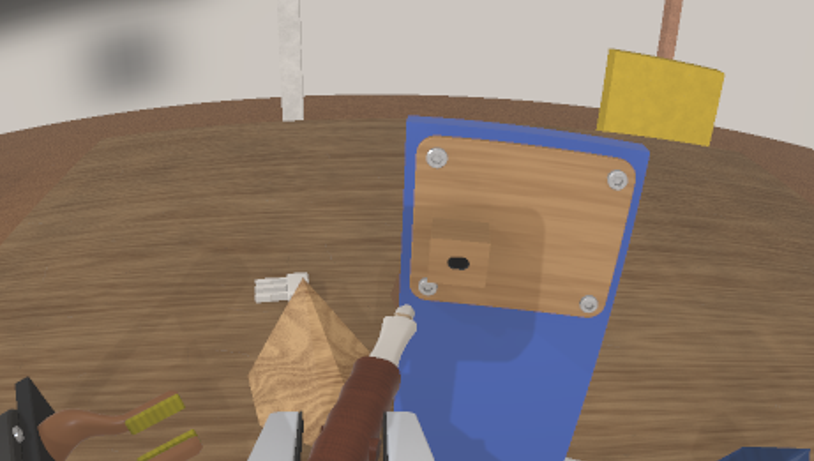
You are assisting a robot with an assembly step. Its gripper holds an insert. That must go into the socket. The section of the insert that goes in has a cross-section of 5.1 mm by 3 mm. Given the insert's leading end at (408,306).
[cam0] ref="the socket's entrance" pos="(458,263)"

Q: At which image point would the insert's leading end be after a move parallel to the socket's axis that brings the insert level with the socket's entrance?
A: (408,303)
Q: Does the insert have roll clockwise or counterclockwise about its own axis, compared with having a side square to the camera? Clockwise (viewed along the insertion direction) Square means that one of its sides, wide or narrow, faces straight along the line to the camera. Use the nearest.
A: Counterclockwise
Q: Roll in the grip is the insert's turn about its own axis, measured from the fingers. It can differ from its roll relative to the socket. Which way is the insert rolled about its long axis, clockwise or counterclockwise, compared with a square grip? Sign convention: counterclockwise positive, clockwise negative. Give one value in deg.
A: -0.4
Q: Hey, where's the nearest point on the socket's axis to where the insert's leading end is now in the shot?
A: (458,266)
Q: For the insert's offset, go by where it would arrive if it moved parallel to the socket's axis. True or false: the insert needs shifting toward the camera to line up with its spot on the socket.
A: True
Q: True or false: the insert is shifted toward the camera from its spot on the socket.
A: False
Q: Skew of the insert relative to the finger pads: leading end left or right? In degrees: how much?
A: Right, 16.8°
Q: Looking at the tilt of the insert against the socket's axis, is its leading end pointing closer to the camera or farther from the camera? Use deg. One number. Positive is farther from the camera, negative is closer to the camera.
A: +0.9
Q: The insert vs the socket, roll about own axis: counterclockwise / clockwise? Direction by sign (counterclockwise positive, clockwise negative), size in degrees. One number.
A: -0.1
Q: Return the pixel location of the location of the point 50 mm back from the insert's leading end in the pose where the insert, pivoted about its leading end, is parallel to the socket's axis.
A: (388,435)
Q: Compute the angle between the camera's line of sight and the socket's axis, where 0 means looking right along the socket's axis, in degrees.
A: 28.3°
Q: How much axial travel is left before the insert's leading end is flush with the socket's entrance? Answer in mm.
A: 2.0 mm
